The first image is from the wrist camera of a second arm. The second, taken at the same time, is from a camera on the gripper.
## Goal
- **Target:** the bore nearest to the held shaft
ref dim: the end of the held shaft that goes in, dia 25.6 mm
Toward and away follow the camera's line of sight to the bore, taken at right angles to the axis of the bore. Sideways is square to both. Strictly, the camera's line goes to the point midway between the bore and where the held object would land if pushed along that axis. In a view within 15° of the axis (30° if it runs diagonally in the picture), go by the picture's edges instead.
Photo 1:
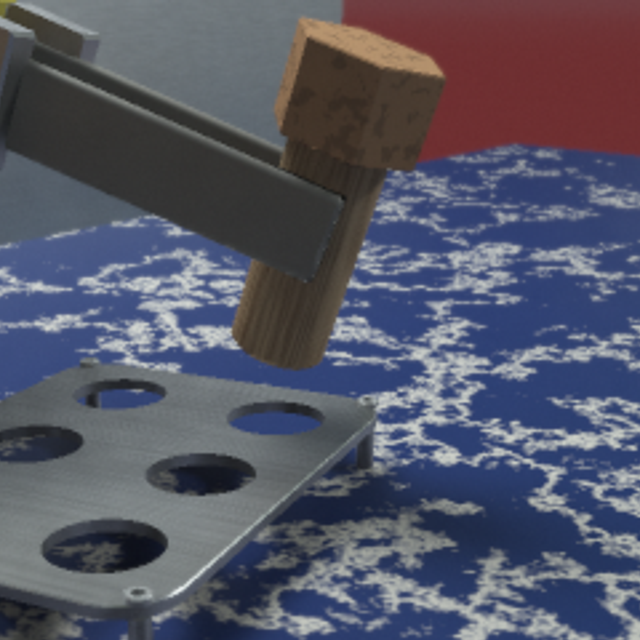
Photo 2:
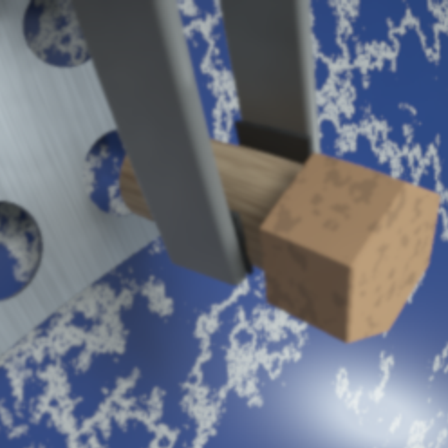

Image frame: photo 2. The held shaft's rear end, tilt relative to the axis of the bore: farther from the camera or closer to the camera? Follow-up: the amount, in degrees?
Farther, 6°
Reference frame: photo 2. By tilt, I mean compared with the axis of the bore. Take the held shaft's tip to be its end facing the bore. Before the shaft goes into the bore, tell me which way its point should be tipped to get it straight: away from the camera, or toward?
Away
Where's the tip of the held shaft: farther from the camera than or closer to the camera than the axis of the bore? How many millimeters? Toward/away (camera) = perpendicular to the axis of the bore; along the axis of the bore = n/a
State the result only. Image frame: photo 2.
Closer, 2 mm
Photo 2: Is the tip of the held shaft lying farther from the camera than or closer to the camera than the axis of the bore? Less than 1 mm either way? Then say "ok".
Closer
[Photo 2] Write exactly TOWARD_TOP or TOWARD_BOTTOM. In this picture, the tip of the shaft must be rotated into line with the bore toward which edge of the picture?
TOWARD_BOTTOM
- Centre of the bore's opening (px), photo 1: (275, 417)
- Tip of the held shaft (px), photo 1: (275, 349)
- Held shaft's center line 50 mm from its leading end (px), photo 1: (335, 162)
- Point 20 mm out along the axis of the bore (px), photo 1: (276, 346)
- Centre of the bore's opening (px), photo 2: (123, 171)
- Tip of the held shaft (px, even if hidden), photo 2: (153, 171)
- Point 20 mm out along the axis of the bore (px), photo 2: (158, 166)
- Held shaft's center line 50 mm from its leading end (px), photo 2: (294, 222)
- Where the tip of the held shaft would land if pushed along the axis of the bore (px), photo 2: (119, 176)
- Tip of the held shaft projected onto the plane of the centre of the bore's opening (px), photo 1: (274, 420)
